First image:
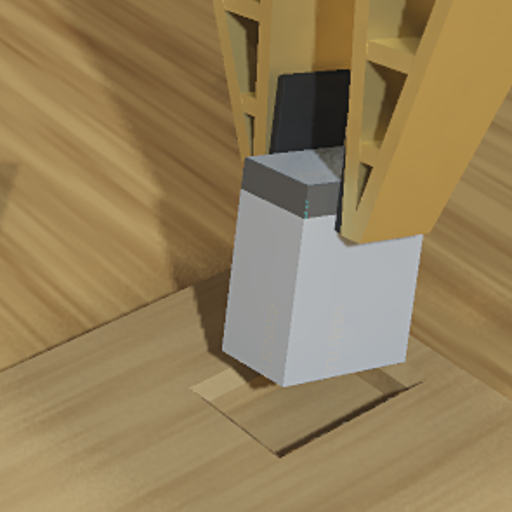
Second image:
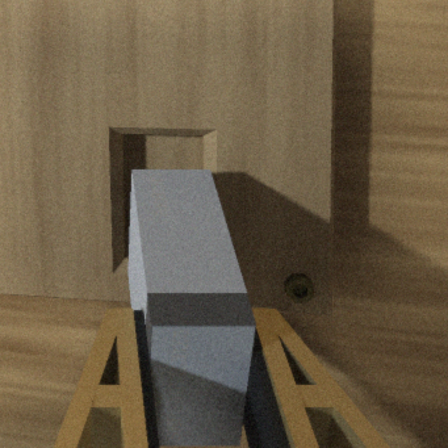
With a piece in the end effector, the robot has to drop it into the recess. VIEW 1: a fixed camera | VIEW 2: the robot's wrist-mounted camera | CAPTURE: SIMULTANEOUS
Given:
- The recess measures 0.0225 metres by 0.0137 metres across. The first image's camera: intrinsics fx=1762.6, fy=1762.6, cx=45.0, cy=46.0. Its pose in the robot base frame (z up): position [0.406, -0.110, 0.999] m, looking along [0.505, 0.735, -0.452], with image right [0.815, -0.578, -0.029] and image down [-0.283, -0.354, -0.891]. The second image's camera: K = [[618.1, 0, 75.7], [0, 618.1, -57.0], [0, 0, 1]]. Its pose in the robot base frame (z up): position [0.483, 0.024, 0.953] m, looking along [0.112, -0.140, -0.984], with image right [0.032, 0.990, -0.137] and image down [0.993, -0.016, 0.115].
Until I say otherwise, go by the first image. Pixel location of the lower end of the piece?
(313, 357)
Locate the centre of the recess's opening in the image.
(309, 383)
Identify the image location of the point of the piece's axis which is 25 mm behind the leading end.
(337, 174)
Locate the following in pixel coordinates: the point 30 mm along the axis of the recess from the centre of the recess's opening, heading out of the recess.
(318, 186)
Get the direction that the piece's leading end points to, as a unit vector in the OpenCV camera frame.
[-0.09, 0.97, 0.23]
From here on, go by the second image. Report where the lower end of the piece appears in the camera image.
(167, 222)
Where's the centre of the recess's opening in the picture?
(163, 204)
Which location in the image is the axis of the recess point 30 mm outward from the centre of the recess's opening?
(163, 338)
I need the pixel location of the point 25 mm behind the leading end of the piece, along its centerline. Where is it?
(195, 377)
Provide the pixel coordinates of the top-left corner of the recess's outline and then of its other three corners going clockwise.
(120, 138), (204, 140), (205, 269), (123, 265)
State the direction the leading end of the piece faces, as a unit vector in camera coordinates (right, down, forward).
[0.00, -0.34, 0.94]
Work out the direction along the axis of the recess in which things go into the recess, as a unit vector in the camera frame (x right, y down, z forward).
[0.14, -0.12, 0.98]
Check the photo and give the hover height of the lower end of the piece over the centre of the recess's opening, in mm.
3.3 mm
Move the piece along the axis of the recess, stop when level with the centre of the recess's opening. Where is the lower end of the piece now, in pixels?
(167, 211)
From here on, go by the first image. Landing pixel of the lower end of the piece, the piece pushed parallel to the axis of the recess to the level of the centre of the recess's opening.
(312, 377)
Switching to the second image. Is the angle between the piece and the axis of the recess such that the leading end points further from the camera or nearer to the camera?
nearer
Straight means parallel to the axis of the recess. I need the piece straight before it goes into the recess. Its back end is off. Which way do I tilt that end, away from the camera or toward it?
Toward the camera.
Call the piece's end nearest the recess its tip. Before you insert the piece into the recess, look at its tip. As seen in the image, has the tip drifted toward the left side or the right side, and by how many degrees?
The left side, 7 degrees
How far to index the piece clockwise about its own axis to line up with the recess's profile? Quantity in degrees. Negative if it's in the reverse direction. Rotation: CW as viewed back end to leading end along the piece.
-3
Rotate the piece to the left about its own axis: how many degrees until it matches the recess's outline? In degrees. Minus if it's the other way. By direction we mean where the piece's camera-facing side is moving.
3
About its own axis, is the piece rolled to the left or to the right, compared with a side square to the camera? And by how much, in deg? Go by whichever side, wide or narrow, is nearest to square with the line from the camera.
right, 11 degrees
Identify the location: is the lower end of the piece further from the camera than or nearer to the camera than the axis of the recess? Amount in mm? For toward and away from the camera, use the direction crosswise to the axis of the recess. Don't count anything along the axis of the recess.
further, 1.2 mm
